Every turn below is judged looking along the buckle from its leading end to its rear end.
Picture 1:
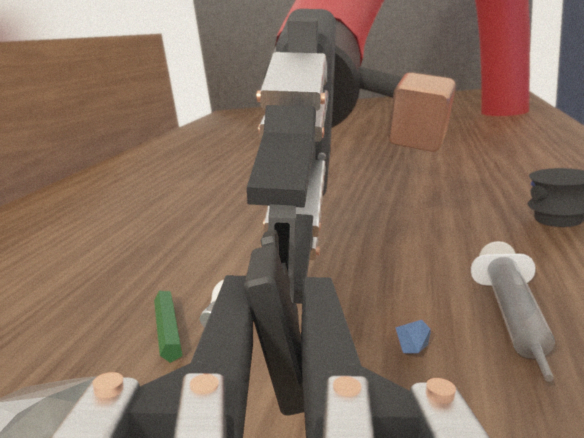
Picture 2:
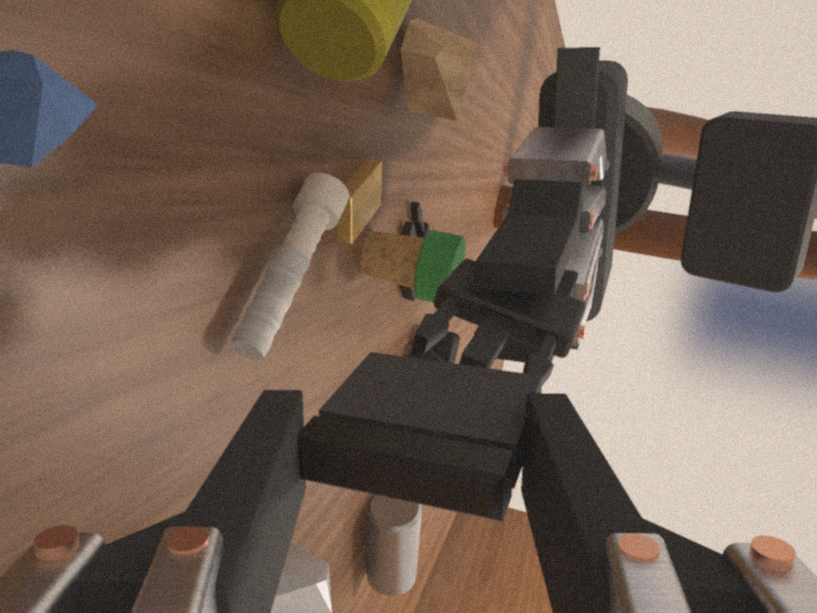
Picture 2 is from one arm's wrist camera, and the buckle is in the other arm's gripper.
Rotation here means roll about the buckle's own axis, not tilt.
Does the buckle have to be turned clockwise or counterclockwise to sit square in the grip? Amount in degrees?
counterclockwise, 16°
